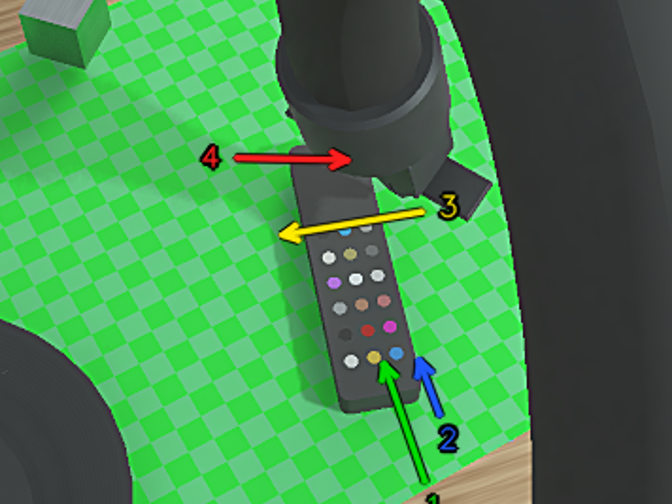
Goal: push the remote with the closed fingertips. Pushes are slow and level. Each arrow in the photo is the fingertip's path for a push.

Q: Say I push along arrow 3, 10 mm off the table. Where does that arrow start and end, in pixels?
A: From [422, 211] to [282, 235]

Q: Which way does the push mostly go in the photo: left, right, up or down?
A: left

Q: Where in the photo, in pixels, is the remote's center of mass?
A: [351, 268]

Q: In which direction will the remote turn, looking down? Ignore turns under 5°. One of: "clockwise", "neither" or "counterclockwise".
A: counterclockwise
